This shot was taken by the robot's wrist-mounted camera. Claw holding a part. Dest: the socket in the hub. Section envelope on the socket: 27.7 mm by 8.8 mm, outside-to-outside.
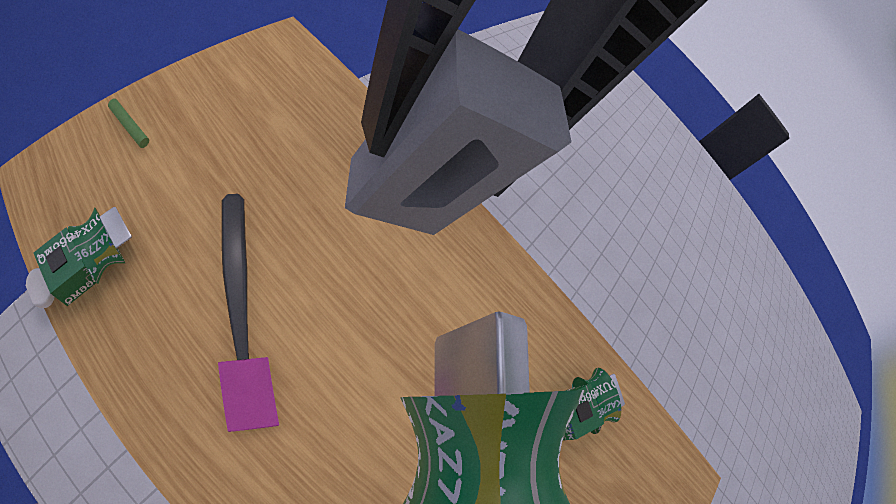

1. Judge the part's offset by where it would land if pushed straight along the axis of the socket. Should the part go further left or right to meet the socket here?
left
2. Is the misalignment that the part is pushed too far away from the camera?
Yes
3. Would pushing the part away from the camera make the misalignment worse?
Yes
